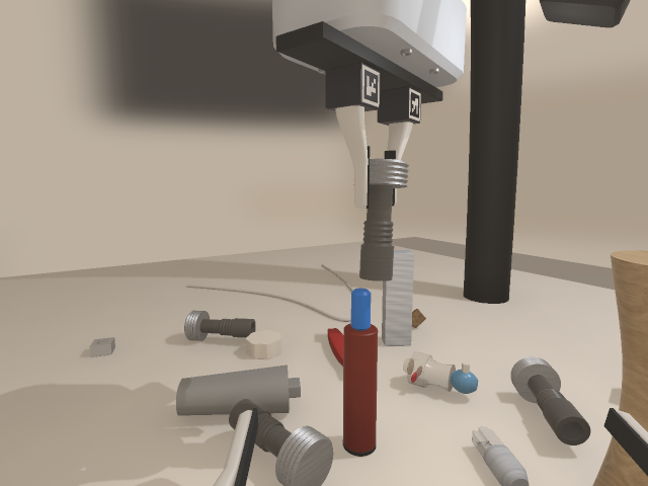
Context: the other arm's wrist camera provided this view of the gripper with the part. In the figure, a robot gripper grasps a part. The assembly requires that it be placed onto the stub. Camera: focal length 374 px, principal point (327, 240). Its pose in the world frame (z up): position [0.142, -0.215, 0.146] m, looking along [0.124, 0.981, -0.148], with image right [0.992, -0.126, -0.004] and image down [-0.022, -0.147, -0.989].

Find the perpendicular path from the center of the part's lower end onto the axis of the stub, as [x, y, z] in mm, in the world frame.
[-8.0, -0.5, 0.0]
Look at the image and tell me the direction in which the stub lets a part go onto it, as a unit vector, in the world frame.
[0.00, 0.00, -1.00]
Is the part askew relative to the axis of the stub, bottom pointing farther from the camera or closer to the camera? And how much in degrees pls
Closer, 6°
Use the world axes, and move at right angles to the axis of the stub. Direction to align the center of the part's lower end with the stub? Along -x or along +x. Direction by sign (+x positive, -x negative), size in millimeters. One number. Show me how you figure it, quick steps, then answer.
Move right ≈ -7.7 mm, along [0.97, -0.24, 0.00]
Move farther from the camera ≈ -2.4 mm, along [0.24, 0.97, 0.00]
x: -7.7 × 0.97 + -2.4 × 0.24 = -8.0 mm
=> -8.0
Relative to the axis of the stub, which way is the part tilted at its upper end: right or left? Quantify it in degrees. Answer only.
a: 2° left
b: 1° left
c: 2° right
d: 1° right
c
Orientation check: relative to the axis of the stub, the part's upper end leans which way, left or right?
Right
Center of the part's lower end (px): (375, 278)
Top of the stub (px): (361, 290)
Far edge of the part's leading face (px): (375, 276)
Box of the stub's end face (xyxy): [353, 288, 368, 292]
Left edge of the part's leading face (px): (359, 277)
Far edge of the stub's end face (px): (361, 288)
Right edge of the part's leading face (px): (392, 279)
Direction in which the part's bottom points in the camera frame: [-0.04, 1.00, 0.06]
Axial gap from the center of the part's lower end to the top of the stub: 5.9 mm
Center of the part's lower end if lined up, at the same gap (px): (361, 279)
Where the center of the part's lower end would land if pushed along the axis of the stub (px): (375, 289)
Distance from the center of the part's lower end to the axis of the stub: 8.0 mm
